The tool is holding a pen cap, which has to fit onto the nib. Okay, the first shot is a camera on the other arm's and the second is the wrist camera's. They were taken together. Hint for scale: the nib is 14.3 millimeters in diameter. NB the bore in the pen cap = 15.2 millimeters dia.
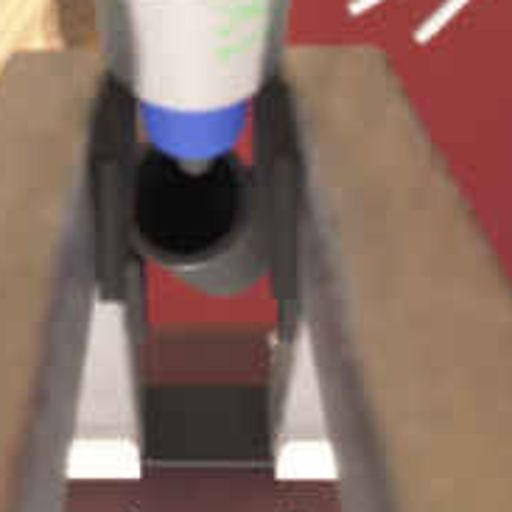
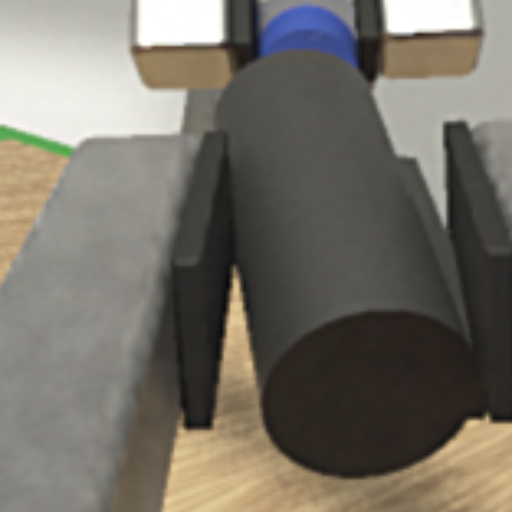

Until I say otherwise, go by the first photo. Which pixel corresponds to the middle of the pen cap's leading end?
(183, 196)
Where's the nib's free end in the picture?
(194, 158)
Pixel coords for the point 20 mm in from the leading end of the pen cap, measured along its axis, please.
(203, 218)
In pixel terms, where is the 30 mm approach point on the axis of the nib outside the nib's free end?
(197, 269)
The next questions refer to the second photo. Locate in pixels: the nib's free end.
(308, 96)
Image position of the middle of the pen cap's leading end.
(294, 118)
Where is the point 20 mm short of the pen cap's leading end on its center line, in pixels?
(325, 232)
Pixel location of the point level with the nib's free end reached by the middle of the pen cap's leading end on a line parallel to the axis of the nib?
(294, 99)
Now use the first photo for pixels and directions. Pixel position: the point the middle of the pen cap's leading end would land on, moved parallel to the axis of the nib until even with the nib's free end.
(182, 156)
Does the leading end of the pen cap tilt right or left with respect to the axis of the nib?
Left
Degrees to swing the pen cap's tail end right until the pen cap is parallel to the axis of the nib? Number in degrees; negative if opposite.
-8
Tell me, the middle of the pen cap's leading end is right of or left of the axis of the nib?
Left
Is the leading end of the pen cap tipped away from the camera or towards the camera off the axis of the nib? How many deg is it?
20° towards
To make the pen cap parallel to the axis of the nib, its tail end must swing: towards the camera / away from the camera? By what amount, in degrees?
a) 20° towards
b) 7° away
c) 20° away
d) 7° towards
a
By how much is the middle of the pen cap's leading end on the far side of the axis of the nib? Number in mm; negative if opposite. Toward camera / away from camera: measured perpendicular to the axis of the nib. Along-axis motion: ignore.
0.3
